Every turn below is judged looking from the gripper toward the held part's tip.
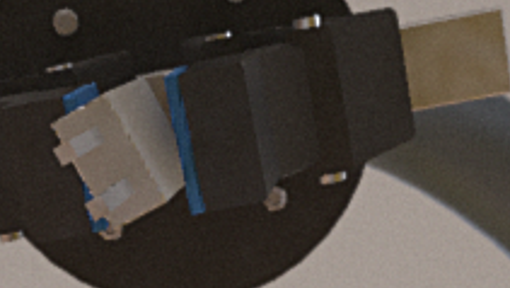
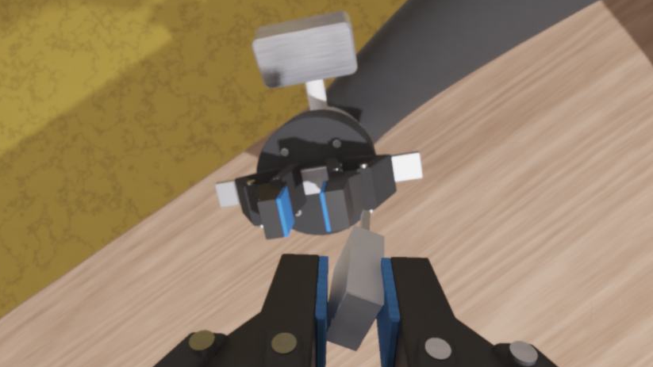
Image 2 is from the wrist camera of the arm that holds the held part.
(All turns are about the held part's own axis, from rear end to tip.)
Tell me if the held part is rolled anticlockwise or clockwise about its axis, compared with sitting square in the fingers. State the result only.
Clockwise
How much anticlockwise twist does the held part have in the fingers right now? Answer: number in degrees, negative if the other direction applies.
-19
